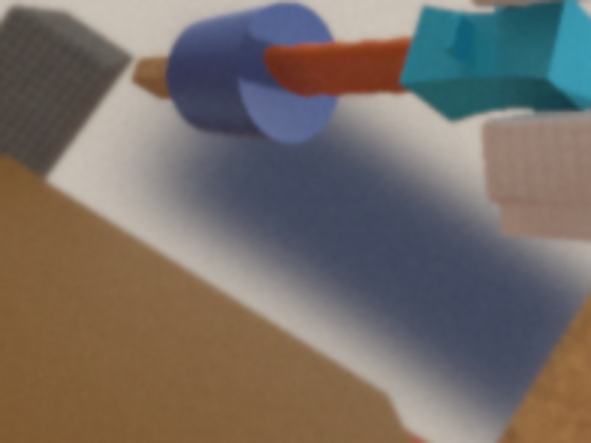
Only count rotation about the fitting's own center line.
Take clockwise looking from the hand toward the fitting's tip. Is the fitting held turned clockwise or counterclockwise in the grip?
Clockwise
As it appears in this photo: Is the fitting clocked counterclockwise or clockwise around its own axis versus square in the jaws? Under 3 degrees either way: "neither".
Clockwise
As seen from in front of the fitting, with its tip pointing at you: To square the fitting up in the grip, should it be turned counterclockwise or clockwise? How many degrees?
Clockwise, 30 degrees
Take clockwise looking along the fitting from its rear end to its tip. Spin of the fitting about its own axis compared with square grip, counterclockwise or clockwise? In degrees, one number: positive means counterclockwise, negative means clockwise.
-30
